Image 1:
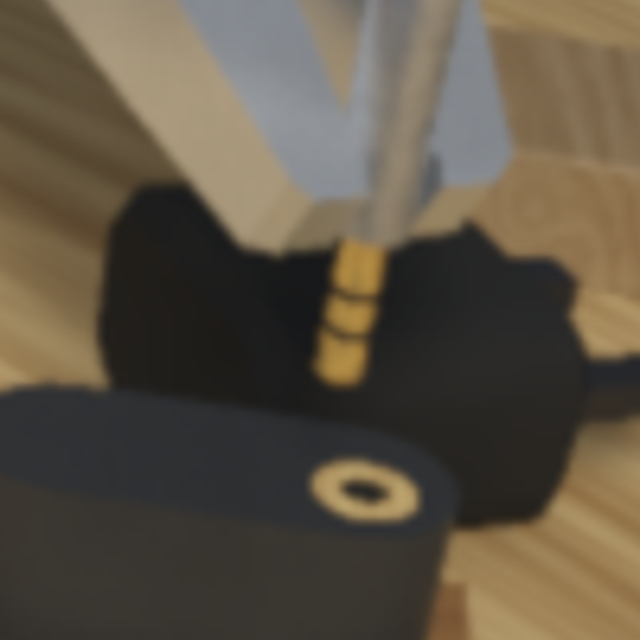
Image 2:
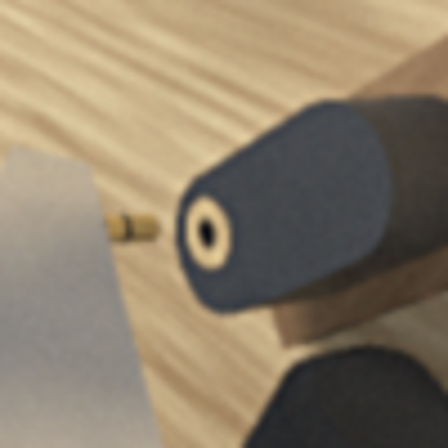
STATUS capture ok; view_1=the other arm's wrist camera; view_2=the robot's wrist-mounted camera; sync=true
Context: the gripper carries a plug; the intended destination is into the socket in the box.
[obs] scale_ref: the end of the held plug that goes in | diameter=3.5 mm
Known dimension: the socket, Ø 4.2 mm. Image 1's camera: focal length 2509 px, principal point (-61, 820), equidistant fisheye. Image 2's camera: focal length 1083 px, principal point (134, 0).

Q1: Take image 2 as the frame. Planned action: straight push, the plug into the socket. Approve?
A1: Not yet. Tilt the plug's rear end 4° toward the bottom of the picture and 2° nearer to the camera, pivoting on its tip. Shift the plug 1.6 mm toward the bottom of the picture and 3.7 mm further from the camera. Then slide it straight in.
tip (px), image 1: (337, 375)
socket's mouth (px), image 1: (364, 491)
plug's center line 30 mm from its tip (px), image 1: (407, 36)
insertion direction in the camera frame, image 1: [-0.08, 0.78, 0.62]
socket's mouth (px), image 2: (207, 233)
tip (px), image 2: (155, 227)
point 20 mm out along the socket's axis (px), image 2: (74, 251)
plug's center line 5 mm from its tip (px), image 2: (120, 228)
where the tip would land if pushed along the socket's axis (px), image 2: (223, 218)
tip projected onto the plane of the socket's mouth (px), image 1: (316, 487)
